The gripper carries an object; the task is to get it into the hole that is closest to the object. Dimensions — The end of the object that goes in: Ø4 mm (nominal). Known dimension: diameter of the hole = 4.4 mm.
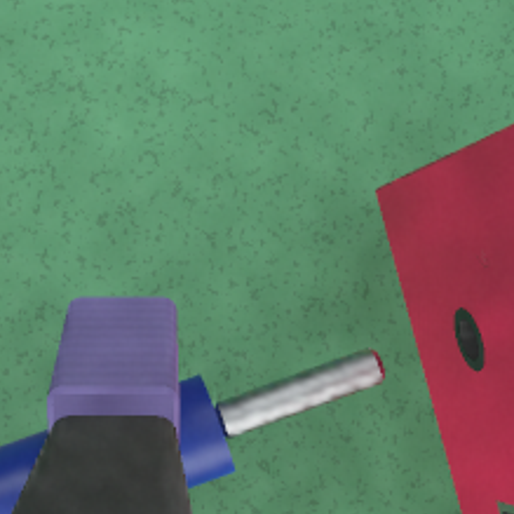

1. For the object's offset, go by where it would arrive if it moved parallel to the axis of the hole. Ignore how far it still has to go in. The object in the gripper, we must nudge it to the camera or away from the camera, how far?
To the camera, 3.1 mm.
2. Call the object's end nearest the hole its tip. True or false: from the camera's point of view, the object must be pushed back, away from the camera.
False
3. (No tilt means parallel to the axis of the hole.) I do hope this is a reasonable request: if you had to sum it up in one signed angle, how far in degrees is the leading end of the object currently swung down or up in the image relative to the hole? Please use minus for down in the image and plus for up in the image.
+5°
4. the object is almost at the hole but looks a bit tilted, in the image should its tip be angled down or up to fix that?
its tip should be angled down.
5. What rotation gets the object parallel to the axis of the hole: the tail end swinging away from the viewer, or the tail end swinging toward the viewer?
Toward
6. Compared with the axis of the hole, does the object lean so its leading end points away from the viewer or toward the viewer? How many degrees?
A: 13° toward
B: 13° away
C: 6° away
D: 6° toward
D
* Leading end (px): (380, 363)
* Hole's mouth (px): (469, 339)
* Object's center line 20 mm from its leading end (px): (199, 429)
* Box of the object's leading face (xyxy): [374, 350, 385, 376]
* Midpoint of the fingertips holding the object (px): (123, 432)
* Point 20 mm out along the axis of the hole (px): (284, 390)
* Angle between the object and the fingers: 82°
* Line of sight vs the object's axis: 80°
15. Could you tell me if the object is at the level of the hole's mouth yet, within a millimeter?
No
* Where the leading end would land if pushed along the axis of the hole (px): (458, 342)
